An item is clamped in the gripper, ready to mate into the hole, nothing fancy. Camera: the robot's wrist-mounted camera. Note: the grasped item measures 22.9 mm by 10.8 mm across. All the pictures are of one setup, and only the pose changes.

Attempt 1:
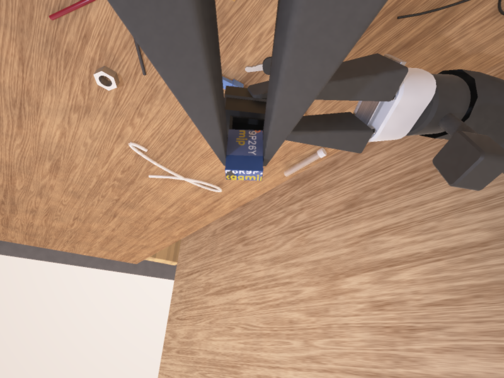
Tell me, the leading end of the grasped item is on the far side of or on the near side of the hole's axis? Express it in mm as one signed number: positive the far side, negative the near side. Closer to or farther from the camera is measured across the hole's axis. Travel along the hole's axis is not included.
-0.4

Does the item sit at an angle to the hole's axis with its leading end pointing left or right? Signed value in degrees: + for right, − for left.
2

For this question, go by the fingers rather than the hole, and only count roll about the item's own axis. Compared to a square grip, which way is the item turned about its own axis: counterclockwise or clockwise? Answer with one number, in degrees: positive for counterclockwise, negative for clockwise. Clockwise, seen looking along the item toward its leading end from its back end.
0

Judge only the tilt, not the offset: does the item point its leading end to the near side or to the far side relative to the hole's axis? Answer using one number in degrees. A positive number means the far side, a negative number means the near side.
-14

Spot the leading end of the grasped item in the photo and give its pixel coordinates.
(245,135)

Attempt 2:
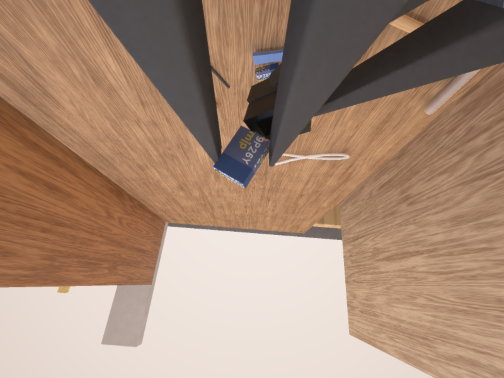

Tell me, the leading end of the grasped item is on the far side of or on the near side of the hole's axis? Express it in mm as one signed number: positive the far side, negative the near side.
8.0

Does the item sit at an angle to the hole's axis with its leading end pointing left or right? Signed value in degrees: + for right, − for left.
18

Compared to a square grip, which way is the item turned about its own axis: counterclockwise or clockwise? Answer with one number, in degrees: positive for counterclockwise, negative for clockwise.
9

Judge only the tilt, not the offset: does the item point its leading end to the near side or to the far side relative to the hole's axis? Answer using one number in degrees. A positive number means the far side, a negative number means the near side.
-20

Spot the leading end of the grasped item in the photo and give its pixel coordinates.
(256,136)

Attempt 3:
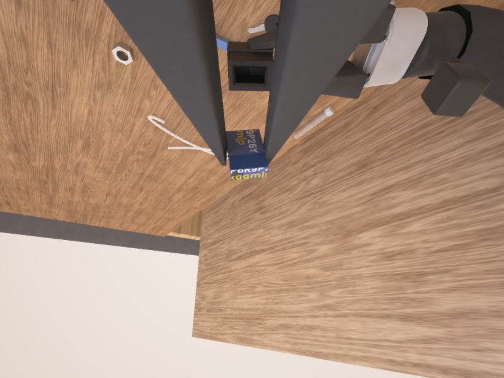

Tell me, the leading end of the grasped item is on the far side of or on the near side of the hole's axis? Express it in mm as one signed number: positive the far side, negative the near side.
11.0

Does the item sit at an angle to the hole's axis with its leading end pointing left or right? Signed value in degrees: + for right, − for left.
-8

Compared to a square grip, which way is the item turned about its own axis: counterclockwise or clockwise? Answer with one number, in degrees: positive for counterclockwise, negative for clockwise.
0

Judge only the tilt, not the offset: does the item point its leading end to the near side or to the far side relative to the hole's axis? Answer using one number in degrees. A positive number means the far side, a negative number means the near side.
-6

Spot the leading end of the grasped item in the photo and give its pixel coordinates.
(242,135)

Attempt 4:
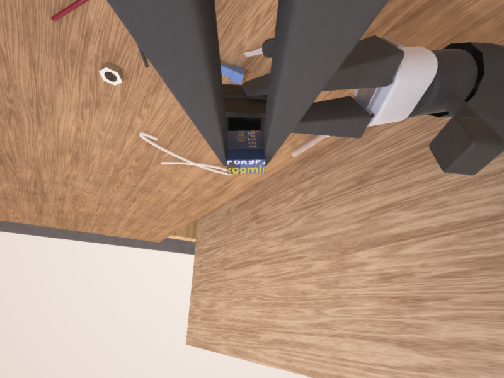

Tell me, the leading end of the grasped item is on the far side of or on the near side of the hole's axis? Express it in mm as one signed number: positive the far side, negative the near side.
-3.4

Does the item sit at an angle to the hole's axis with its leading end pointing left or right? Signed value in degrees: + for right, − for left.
-3

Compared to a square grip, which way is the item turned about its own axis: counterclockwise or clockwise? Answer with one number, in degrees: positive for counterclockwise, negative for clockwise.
0

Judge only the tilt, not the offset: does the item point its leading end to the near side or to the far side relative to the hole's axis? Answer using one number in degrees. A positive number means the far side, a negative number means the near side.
7

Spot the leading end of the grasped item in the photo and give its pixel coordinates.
(244,137)

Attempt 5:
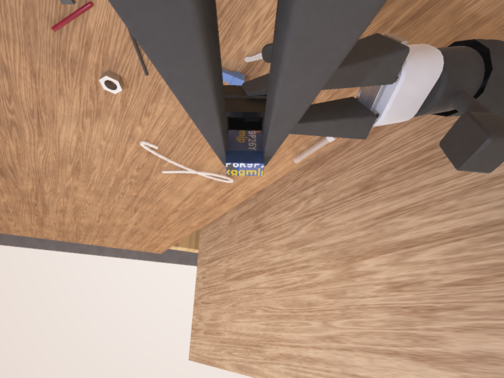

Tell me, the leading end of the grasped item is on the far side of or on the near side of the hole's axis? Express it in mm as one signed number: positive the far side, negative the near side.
0.4

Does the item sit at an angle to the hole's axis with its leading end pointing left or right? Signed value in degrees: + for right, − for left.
0

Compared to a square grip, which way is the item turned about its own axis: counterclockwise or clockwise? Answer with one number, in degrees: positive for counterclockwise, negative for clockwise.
0

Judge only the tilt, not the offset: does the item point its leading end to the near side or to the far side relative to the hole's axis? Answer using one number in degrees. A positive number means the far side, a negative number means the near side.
0

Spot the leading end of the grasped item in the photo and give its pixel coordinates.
(245,136)

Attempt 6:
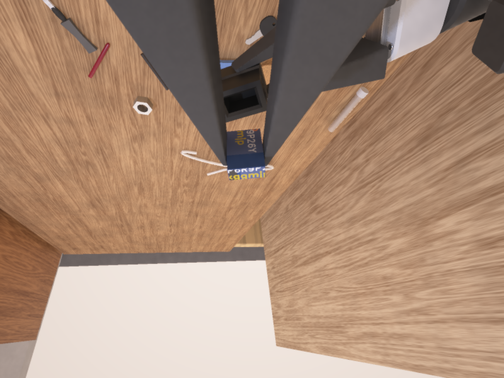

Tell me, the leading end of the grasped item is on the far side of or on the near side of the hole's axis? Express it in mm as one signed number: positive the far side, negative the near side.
7.1

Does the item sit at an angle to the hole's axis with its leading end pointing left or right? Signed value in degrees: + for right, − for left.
-3

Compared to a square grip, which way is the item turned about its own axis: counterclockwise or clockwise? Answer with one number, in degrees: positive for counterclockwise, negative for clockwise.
5

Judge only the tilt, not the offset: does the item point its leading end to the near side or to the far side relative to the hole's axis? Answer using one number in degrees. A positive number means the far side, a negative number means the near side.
-6

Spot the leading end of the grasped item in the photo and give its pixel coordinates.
(243,135)

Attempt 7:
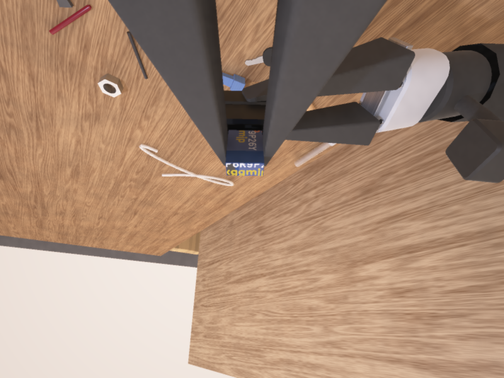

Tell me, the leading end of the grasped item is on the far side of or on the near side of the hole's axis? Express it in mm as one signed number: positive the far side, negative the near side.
0.0

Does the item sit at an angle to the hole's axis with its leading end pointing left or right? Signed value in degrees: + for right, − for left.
0

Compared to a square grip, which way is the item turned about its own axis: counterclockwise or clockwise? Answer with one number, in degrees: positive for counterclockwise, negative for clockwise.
0

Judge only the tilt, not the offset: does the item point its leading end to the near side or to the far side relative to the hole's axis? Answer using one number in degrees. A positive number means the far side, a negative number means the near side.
0

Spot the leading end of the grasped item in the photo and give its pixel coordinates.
(245,136)

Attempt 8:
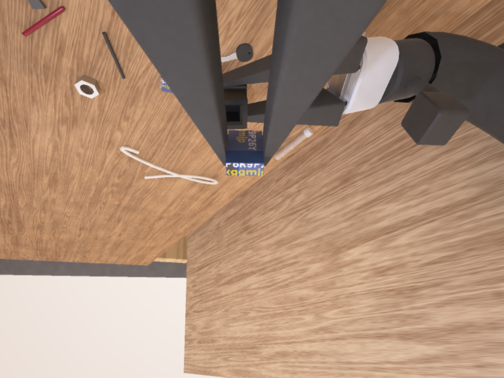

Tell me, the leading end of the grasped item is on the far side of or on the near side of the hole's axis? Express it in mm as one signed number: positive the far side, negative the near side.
2.2

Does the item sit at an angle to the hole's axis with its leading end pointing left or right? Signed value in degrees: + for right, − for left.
6

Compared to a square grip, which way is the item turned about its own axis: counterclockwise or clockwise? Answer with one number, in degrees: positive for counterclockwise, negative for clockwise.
0

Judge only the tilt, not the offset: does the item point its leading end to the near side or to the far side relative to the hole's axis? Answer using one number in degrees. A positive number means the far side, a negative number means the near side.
-1

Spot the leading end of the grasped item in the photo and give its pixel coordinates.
(245,136)
